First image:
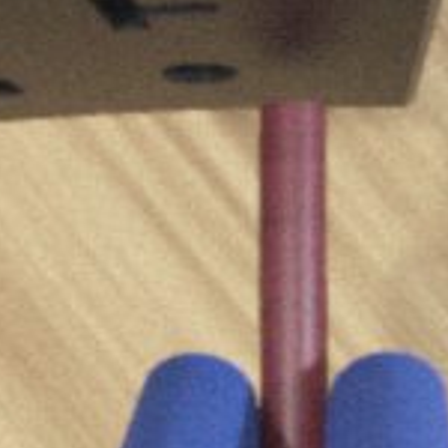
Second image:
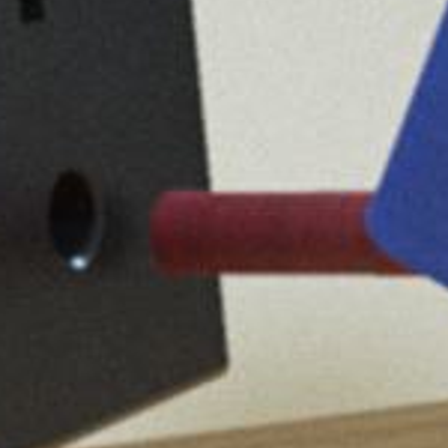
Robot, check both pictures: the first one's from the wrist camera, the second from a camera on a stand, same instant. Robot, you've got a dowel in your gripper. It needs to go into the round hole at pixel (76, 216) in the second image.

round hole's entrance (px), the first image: (199, 73)
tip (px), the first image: (293, 108)
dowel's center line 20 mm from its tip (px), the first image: (293, 286)
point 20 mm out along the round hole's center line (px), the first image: (198, 254)
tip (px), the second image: (172, 233)
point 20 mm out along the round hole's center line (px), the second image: (271, 216)
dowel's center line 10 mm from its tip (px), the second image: (267, 233)
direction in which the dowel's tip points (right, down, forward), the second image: [-0.86, 0.01, 0.51]
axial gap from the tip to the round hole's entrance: 3.4 mm
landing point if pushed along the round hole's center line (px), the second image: (140, 233)
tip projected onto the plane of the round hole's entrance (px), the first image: (293, 78)

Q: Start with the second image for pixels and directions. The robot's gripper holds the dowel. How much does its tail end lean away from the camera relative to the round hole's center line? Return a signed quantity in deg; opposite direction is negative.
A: 0.0

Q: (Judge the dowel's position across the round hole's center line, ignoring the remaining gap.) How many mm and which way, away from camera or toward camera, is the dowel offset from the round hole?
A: 10.5 mm away from the camera.

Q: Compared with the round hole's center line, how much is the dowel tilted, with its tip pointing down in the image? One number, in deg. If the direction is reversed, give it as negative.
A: 0.0

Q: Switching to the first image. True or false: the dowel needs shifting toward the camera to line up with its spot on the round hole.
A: True

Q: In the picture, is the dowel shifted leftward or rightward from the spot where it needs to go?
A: It's shifted rightward.
